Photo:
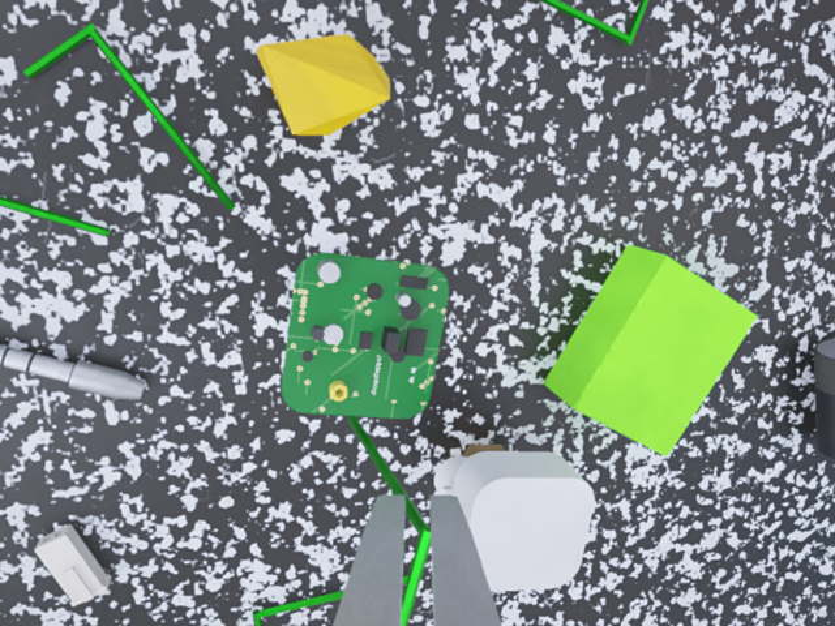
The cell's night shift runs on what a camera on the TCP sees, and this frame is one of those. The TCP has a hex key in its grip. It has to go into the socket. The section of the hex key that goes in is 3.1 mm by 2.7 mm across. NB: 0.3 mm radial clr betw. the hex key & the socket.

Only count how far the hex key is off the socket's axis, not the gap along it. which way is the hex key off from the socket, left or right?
right
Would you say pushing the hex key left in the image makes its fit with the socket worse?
No
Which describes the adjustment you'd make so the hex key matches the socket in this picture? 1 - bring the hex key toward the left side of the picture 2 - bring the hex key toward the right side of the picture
1
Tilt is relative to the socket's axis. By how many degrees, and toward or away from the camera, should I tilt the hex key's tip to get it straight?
3 degrees, away from the camera.
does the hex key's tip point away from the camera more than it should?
no
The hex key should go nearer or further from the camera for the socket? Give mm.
Further, 2.8 mm.
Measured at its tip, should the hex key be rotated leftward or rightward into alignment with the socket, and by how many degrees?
Rightward, 6°
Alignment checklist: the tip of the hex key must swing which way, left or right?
right
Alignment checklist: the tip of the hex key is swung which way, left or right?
left
